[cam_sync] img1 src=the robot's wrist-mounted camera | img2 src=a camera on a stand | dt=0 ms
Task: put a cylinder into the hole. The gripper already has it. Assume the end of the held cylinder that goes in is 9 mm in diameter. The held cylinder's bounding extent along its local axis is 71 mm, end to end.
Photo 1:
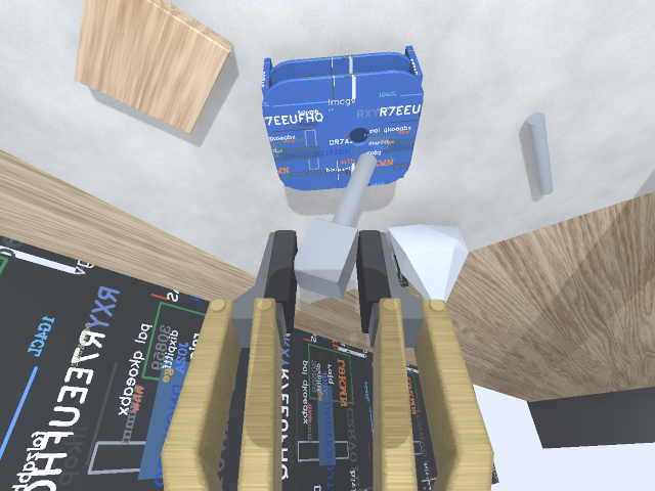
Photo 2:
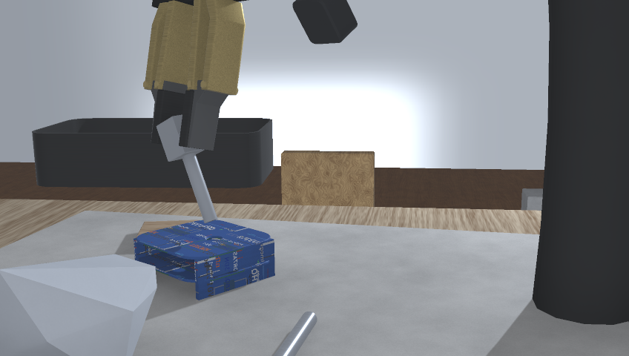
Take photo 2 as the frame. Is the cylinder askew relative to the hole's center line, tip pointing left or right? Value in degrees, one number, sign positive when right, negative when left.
+16

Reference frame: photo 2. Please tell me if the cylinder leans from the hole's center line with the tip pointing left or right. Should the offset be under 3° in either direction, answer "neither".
Right

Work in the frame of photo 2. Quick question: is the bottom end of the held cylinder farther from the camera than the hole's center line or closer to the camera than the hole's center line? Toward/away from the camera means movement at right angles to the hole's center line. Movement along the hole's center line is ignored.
Closer

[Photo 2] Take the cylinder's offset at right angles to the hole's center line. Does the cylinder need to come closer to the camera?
No.

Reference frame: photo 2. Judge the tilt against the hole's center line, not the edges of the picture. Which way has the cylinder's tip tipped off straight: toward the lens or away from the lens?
Toward the lens, by 17°.

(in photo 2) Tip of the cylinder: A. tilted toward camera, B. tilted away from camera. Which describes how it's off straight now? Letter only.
A
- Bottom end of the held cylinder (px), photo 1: (367, 159)
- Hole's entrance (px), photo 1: (359, 137)
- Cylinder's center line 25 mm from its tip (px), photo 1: (352, 198)
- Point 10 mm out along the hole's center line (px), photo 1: (361, 150)
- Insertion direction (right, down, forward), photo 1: [-0.05, -0.84, 0.54]
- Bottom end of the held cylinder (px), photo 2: (211, 221)
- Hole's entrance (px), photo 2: (213, 238)
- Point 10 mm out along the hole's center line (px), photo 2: (213, 223)
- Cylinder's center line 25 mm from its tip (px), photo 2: (198, 184)
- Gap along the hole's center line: 12.9 mm
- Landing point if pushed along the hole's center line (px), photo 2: (211, 240)
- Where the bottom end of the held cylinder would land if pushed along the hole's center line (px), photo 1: (365, 142)

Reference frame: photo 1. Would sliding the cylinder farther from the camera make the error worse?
Yes

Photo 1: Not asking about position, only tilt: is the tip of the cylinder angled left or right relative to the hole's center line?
Right
